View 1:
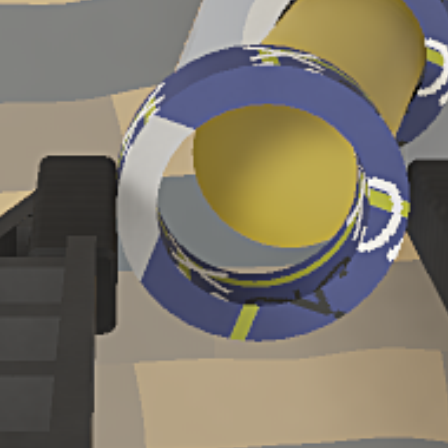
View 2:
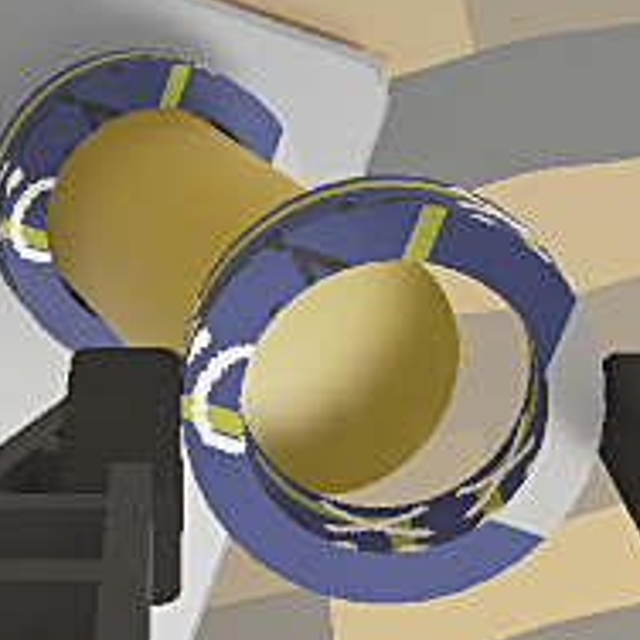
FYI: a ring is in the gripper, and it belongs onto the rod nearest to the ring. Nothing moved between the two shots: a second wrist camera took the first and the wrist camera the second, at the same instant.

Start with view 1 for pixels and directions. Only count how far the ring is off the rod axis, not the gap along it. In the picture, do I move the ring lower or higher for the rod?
Move it higher in the picture.
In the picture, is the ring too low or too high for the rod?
It's too low in the picture.
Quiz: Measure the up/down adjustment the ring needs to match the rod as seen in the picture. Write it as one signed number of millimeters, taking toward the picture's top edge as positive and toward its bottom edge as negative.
+1 mm
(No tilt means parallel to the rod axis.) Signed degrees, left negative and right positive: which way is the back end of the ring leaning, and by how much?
+17°
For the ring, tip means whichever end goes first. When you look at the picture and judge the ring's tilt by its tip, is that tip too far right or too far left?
The tip is too far left.
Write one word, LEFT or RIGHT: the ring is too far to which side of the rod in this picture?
LEFT
